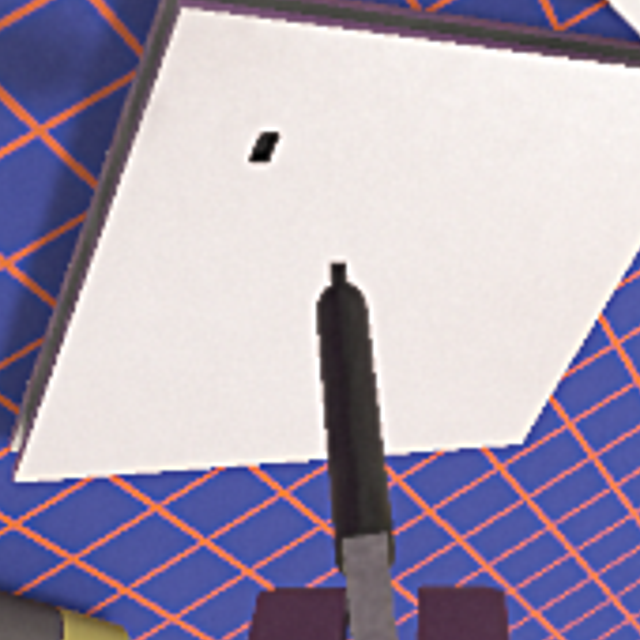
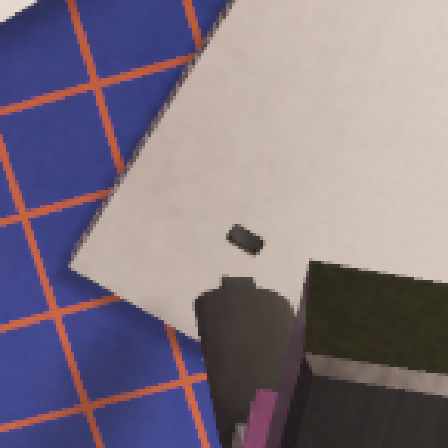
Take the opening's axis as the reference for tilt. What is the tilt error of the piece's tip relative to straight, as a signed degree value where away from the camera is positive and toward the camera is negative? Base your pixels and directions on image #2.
-14°
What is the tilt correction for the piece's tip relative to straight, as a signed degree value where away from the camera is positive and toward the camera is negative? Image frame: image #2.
+14°
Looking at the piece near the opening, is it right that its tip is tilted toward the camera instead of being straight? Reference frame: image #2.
Yes
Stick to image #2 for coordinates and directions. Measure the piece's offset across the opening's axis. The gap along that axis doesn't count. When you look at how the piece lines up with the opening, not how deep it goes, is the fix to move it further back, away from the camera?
Yes
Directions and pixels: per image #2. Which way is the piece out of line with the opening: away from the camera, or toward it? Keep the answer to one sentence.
It is out of line toward the camera.
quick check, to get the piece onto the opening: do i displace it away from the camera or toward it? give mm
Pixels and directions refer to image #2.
away from the camera, 2.5 mm
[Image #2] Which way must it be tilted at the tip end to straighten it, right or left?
right
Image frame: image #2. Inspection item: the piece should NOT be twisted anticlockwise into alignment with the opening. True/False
True
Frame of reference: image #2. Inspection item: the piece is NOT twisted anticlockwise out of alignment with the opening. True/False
False
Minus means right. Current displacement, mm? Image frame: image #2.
1.5 mm
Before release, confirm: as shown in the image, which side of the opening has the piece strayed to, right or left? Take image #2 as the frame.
Left
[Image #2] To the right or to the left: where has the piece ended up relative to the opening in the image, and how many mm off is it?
To the left, 1.5 mm
